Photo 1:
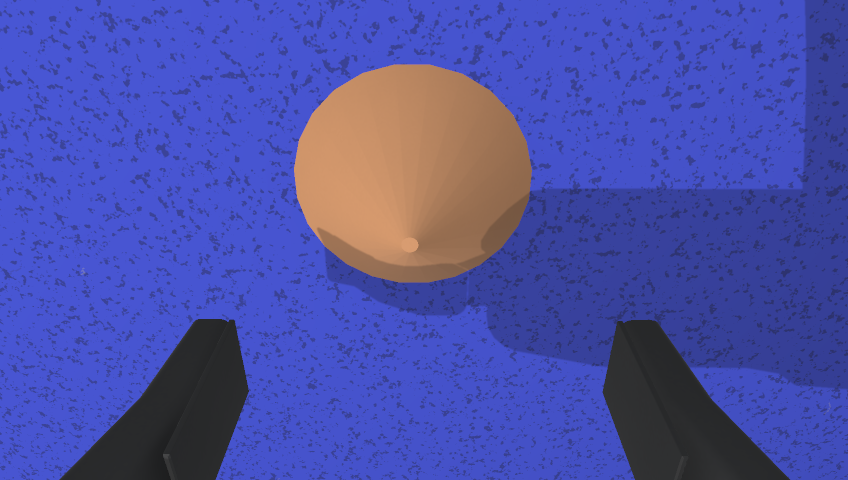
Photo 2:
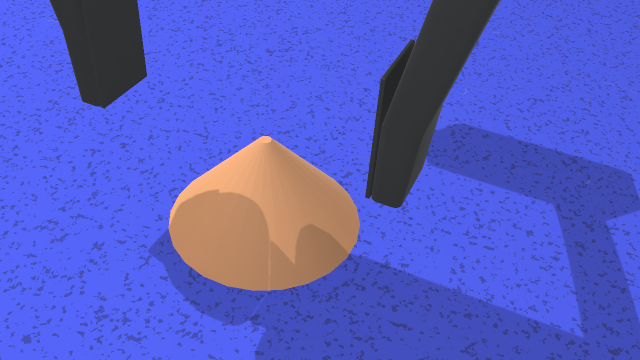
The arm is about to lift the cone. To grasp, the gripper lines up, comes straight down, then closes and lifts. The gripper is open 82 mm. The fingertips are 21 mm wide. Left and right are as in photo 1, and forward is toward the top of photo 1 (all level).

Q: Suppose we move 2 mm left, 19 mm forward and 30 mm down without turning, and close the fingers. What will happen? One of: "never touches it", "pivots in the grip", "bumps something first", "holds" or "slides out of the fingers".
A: slides out of the fingers

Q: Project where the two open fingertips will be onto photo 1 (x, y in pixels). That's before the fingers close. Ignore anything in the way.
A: (255, 220) and (578, 220)

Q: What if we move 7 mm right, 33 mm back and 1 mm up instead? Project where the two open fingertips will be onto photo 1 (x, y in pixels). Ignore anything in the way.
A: (290, 459) and (616, 460)

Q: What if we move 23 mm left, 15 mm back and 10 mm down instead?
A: (169, 376) and (495, 377)

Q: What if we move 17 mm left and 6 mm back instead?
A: (172, 376) and (530, 377)

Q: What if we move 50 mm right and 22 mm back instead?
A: (462, 427) and (801, 429)

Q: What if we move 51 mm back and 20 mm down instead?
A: (288, 443) and (562, 444)
